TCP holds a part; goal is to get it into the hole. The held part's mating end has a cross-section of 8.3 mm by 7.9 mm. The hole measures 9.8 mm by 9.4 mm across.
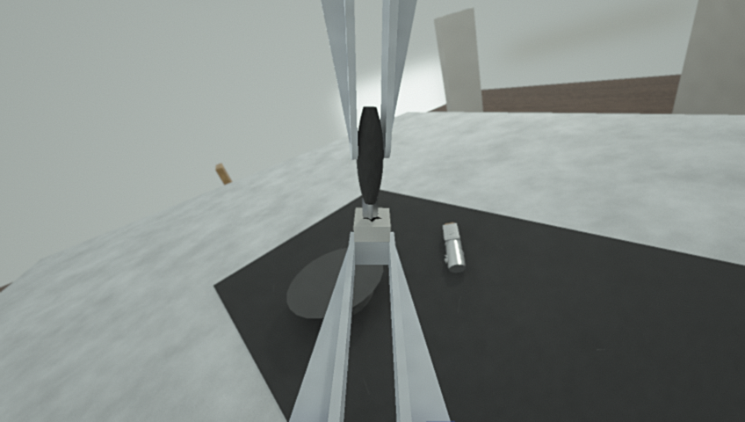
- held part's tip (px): [369, 216]
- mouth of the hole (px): [372, 216]
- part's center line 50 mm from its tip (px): [369, 118]
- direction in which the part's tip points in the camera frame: [-0.02, 0.88, 0.48]
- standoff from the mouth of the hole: 2 mm
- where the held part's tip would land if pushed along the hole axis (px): [369, 218]
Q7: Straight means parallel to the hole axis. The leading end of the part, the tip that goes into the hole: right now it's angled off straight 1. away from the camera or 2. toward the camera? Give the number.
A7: 2
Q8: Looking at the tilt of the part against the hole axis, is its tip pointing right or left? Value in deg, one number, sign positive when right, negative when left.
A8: 0
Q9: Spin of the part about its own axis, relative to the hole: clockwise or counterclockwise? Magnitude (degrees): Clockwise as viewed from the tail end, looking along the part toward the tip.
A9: Unclear from this view: probably between 2° counterclockwise and 32° counterclockwise. A closer look or another angle would help.
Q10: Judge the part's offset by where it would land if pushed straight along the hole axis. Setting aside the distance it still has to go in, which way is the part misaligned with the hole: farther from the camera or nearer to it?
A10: Nearer
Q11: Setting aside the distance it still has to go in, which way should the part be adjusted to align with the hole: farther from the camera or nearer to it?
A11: Farther
